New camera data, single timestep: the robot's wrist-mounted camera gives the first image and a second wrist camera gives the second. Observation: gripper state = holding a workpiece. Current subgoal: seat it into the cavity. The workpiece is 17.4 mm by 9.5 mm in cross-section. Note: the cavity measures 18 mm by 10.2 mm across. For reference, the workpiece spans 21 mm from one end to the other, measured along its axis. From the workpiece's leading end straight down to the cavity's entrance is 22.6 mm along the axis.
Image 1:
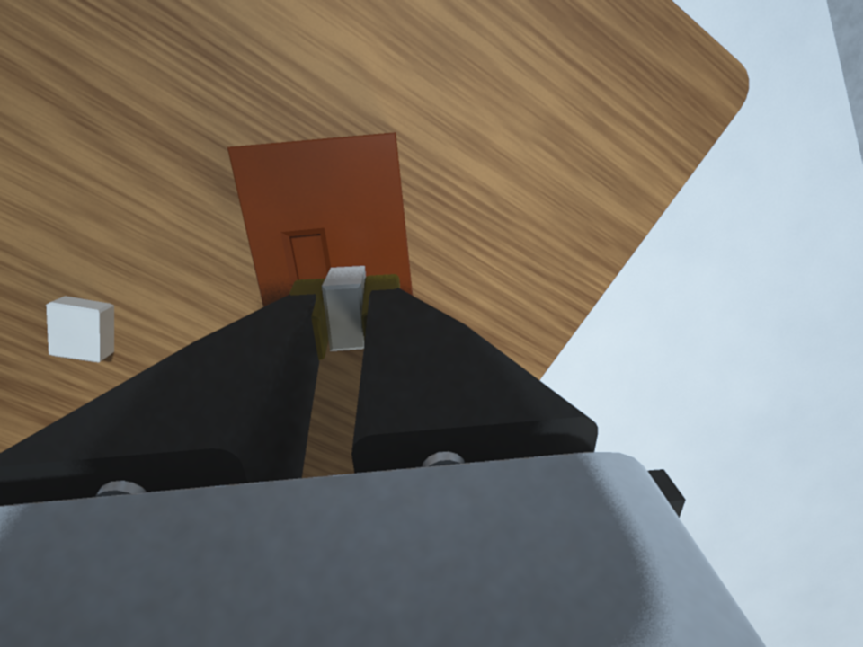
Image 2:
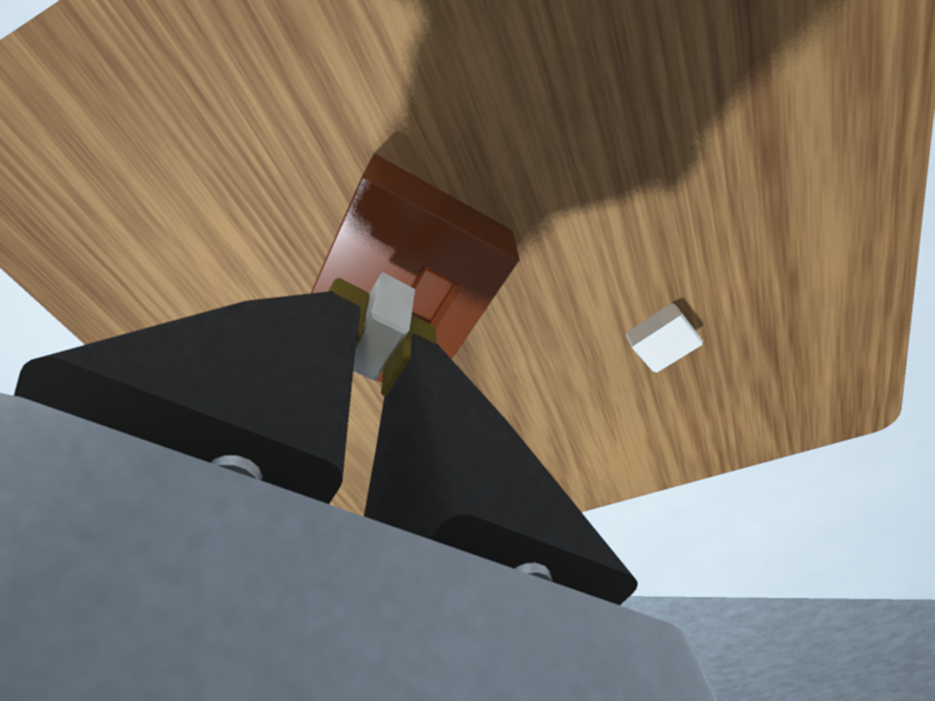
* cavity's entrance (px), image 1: x=308, y=263
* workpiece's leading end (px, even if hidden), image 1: x=351, y=295
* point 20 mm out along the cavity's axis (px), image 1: x=297, y=277
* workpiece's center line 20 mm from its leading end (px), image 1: x=345, y=317
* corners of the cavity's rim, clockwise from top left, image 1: x=287, y=237, x=319, y=234, x=328, y=287, x=298, y=290
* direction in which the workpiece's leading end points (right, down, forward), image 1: [-0.09, -0.34, 0.94]
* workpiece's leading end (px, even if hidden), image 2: x=383, y=303
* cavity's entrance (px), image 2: x=426, y=302
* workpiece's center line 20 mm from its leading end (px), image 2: x=373, y=347
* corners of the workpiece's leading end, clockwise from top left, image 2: x=384, y=274, x=410, y=288, x=383, y=331, x=357, y=318
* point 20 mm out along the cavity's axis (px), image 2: x=423, y=337
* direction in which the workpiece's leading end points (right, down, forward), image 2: [-0.02, -0.58, 0.81]
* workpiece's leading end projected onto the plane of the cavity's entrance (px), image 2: x=392, y=266
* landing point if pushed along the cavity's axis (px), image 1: x=355, y=276

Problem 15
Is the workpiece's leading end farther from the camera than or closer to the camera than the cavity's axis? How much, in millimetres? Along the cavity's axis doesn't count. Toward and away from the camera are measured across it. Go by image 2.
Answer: closer, 10.5 mm

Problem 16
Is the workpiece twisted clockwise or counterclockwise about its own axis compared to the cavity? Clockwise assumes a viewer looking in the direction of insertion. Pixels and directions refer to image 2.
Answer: clockwise

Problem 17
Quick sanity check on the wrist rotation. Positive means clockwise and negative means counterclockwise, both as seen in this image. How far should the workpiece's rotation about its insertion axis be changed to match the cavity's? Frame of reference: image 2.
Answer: -3°

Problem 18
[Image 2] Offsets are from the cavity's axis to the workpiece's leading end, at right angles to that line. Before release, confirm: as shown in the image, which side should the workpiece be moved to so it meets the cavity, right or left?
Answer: Right

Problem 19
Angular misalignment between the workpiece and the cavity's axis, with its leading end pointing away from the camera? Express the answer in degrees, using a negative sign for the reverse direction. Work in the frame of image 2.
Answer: 0
